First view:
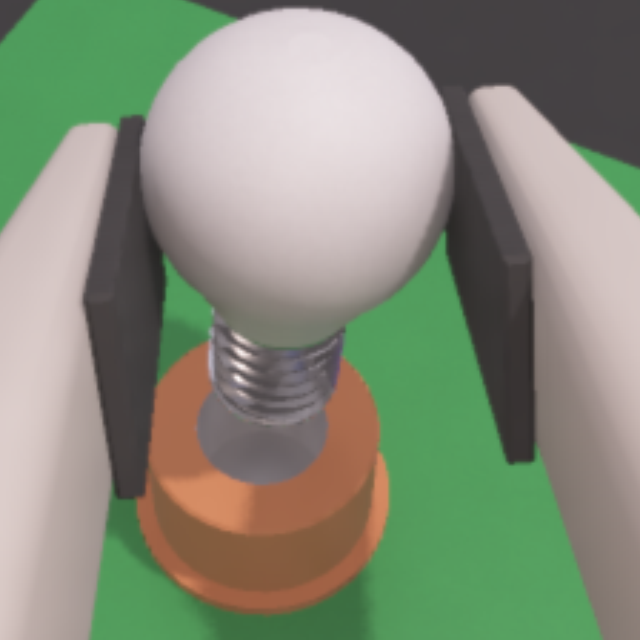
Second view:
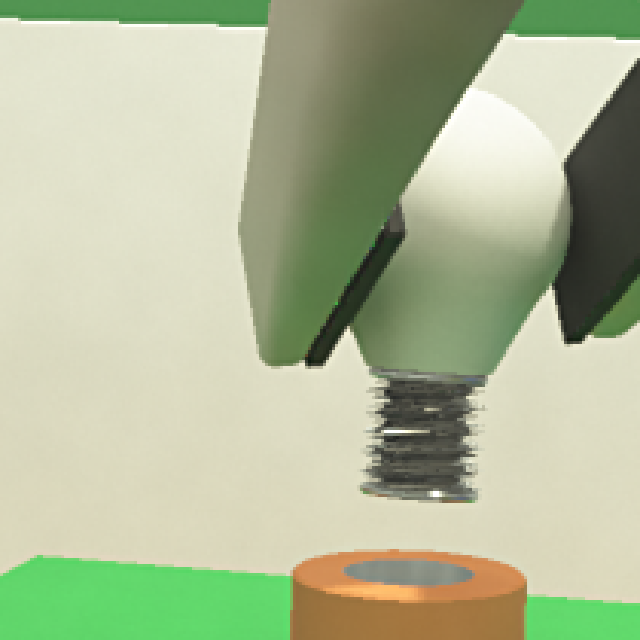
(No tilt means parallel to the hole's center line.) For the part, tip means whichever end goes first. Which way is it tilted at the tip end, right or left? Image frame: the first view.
left
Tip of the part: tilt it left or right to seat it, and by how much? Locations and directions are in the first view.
Right by 4°
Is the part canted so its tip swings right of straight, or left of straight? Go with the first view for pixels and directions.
Left
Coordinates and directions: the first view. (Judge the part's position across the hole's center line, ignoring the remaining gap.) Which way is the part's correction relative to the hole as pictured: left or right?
Left
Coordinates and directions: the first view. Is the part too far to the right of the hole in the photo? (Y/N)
Y
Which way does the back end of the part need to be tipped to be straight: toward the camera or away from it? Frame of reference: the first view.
The back end needs to be tipped toward the camera.
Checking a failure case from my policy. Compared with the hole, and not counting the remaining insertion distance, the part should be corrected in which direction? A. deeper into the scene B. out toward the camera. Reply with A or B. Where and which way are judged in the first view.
B
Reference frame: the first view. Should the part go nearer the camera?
Yes
